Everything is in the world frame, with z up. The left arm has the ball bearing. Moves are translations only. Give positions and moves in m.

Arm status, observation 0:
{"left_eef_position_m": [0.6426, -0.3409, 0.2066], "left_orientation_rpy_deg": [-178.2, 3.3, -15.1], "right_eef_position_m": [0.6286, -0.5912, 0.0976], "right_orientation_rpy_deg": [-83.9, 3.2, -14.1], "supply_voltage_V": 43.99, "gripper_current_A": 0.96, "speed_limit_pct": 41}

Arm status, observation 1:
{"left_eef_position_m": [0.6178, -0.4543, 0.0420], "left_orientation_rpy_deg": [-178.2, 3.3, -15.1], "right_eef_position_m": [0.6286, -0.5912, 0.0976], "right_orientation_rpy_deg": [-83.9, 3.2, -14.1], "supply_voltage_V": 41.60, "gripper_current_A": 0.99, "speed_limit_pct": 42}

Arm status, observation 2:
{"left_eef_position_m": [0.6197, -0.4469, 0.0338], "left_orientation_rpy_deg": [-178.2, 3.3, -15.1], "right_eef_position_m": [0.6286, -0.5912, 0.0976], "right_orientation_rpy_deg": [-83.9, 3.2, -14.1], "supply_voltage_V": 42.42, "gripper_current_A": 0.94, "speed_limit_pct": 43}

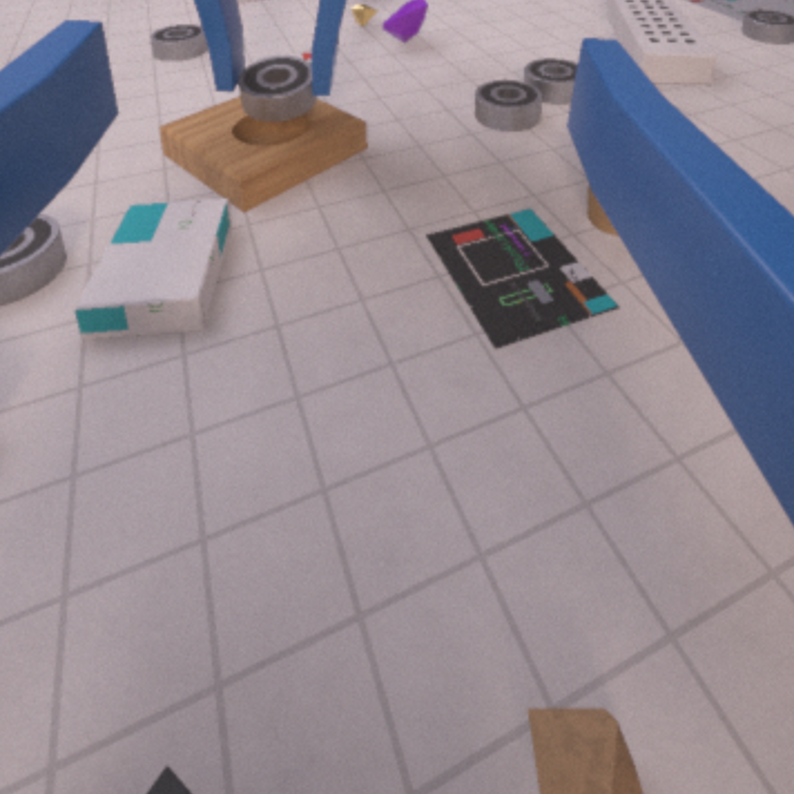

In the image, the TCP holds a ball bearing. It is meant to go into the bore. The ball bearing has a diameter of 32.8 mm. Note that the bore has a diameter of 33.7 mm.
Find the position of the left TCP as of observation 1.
[0.6178, -0.4543, 0.0420]
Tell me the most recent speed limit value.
43%
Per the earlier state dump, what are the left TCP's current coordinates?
[0.6197, -0.4469, 0.0338]
